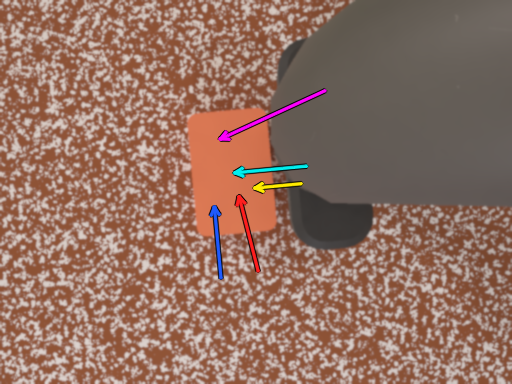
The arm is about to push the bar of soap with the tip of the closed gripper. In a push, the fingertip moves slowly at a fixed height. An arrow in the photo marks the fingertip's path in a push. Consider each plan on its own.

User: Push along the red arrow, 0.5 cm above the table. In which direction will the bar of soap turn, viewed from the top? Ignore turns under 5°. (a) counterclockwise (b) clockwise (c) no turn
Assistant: c

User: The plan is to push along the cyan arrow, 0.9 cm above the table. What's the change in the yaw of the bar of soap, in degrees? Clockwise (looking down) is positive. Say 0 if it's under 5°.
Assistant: 0

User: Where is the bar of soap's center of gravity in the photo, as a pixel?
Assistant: (232, 172)

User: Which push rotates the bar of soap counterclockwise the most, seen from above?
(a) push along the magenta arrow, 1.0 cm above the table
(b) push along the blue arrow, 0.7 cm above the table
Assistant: (a)
